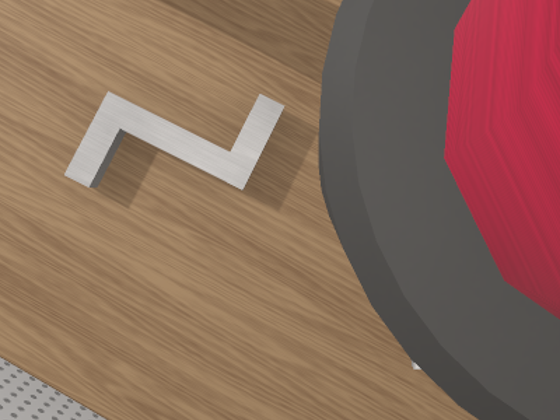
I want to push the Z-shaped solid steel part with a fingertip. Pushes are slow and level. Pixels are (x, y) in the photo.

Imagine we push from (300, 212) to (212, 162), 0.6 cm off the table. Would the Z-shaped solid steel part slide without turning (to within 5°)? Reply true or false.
true

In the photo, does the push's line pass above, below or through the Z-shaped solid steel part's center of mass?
Through it

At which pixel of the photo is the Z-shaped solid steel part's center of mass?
(176, 141)

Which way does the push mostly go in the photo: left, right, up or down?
left
